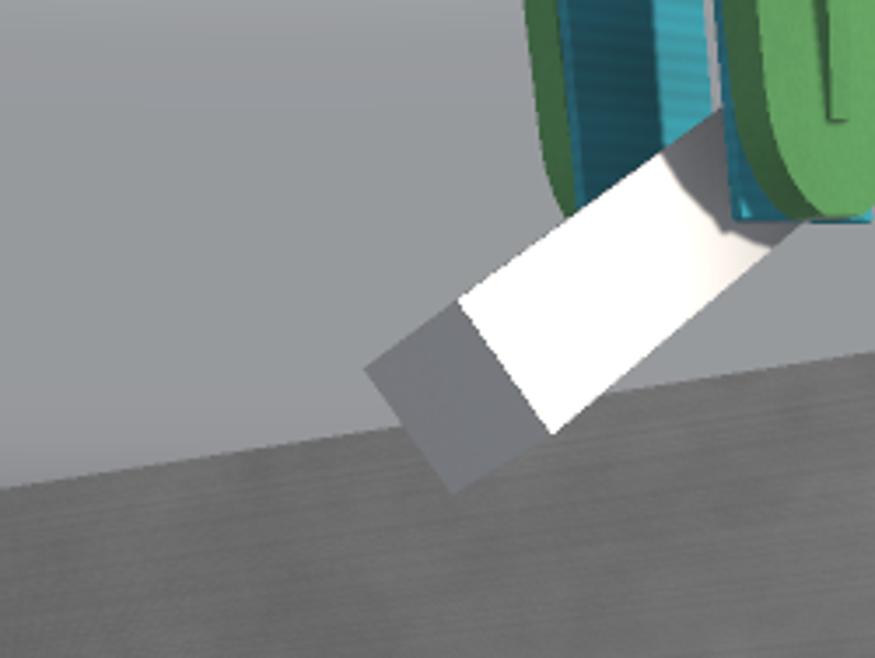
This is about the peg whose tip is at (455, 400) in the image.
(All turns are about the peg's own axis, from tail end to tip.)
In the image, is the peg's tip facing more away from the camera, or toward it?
toward
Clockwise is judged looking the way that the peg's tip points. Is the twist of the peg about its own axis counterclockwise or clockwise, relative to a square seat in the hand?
clockwise
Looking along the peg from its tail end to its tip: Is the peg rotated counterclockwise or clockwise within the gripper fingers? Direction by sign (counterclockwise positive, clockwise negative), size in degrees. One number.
-20
